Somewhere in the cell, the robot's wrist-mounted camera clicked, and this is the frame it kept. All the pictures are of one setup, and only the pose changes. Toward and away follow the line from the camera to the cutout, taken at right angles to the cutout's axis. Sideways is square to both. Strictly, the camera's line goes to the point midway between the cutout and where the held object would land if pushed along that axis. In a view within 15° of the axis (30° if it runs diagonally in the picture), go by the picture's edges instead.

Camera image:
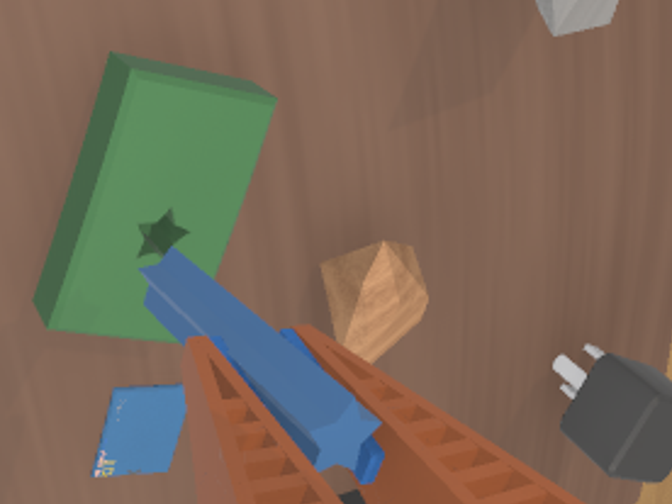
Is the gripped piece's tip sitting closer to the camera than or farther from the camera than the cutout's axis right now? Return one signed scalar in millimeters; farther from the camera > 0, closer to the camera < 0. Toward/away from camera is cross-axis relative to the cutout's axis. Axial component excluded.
-8.5
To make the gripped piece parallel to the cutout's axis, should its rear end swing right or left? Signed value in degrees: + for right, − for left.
-5
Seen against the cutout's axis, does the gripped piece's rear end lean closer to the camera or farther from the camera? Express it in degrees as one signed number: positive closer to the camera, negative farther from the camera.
+5
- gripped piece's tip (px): (166, 278)
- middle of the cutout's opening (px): (161, 237)
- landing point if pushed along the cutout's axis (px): (121, 221)
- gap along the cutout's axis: 22.3 mm

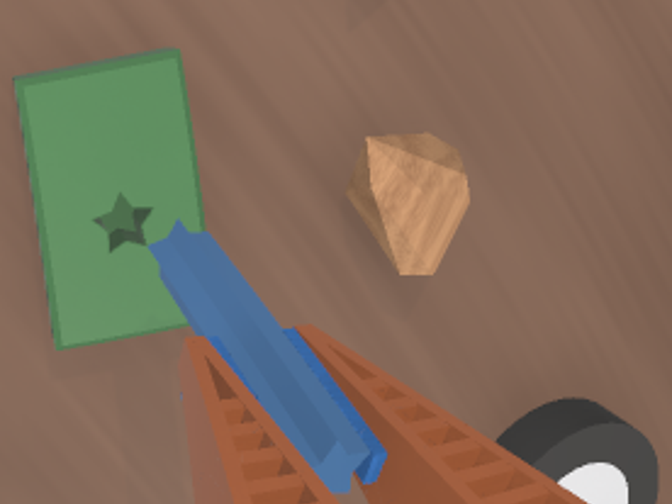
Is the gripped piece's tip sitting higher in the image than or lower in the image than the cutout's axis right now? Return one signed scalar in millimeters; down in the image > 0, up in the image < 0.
-1.1
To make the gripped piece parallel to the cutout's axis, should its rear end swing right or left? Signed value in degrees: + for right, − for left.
-11
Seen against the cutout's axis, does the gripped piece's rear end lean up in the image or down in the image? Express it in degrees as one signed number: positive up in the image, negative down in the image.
-17
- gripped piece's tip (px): (177, 248)
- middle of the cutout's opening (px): (124, 223)
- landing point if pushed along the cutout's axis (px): (152, 217)
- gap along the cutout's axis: 23.9 mm
